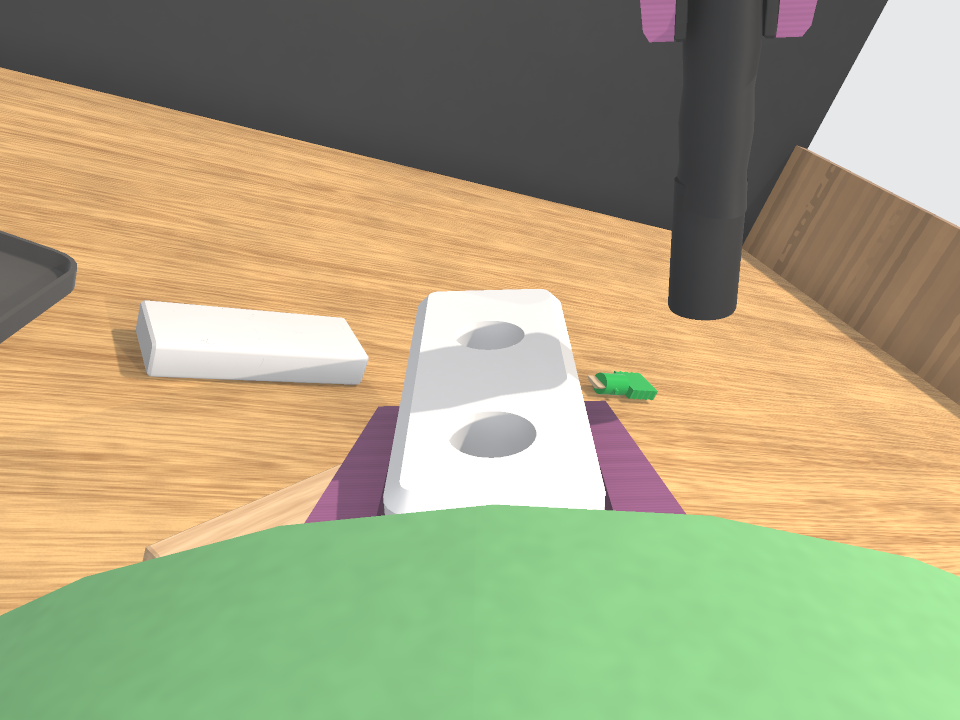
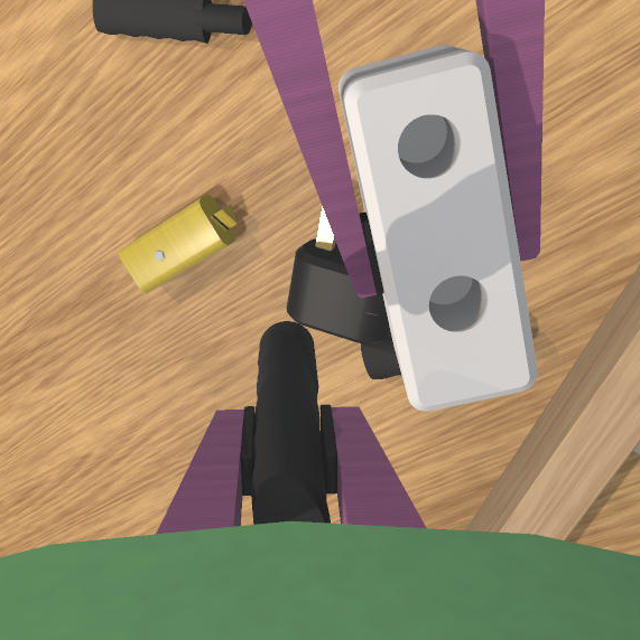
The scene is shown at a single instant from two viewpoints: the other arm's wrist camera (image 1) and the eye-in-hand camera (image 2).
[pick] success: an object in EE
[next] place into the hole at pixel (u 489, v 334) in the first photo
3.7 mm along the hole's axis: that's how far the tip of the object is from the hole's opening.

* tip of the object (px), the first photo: [701, 308]
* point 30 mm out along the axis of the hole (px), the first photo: [484, 128]
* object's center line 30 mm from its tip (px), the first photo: [717, 93]
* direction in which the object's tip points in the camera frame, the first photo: [0.05, 0.90, 0.44]
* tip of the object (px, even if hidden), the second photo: [286, 346]
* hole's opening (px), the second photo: [458, 304]
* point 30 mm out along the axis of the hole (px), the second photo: [492, 367]
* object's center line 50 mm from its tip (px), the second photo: [290, 486]
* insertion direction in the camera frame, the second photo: [0.04, -0.37, 0.93]
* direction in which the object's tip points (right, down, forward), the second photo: [0.01, -0.37, 0.93]
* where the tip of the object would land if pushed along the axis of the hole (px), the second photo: [287, 338]
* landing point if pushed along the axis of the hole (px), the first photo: [699, 331]
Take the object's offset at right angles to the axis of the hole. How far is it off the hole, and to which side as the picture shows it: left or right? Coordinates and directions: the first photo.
31 mm to the right
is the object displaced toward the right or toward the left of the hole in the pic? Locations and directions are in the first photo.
toward the right
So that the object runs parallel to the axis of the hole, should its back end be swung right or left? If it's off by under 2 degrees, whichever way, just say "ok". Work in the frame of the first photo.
ok
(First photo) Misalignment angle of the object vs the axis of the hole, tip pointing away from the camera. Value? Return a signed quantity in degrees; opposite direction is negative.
0
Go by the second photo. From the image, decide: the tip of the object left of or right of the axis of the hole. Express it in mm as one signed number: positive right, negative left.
-31
